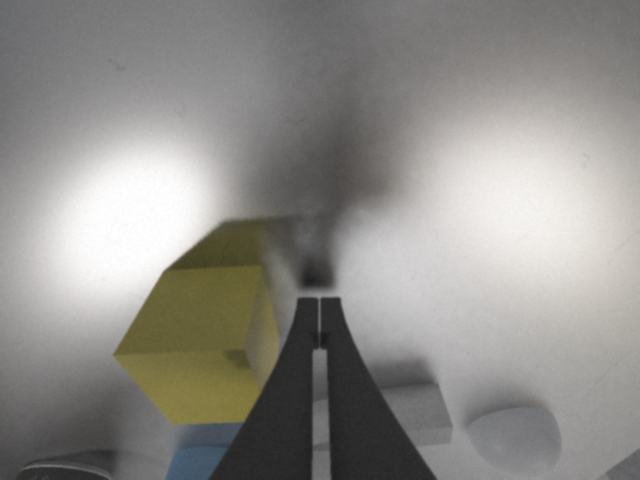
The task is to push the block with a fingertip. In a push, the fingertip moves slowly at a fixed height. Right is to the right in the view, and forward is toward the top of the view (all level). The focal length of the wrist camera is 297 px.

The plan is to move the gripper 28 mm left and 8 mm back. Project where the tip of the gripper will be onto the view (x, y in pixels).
(253, 318)

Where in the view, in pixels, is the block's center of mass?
(216, 345)

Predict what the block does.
It slides along with almost no turn.

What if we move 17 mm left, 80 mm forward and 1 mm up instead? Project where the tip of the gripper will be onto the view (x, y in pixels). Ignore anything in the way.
(249, 97)
